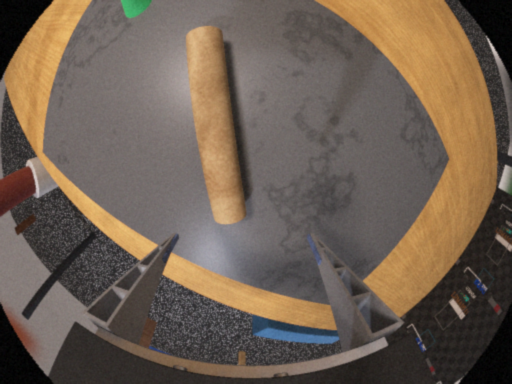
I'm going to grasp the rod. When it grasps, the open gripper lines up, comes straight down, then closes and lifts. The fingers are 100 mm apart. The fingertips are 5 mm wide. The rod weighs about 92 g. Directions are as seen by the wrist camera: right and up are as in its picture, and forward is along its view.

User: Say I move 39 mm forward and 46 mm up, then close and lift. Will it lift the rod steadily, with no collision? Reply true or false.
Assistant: true

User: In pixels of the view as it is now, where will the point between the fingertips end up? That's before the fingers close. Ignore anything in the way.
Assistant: (244, 179)

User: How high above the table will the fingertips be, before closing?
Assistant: 11 mm
